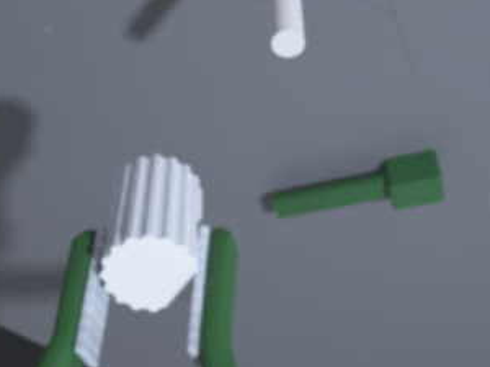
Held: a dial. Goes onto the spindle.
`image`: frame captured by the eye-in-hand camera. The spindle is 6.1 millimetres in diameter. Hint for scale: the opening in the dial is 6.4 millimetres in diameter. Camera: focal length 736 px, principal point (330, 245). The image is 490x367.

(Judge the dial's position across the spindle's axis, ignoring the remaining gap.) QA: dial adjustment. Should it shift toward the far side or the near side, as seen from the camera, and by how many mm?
Near side, 12 mm

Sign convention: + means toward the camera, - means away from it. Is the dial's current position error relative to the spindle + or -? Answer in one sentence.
The error is -.

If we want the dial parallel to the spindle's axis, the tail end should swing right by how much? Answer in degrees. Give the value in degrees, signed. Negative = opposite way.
-1.5

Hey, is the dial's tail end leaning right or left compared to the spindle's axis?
right

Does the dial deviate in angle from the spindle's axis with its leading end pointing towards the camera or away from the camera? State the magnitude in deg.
away, 16.1°

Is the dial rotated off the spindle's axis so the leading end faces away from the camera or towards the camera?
away

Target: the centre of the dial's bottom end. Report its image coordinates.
(158, 191)

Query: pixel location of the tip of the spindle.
(288, 44)

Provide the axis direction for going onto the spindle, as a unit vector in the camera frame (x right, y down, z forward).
[-0.08, -0.80, 0.60]

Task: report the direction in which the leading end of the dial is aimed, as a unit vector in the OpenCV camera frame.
[-0.13, -0.60, 0.79]

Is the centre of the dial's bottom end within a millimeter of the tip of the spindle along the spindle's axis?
no

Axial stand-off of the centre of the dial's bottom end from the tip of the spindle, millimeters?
27 mm

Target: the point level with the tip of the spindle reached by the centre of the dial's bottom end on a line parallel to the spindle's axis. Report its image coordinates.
(167, 88)
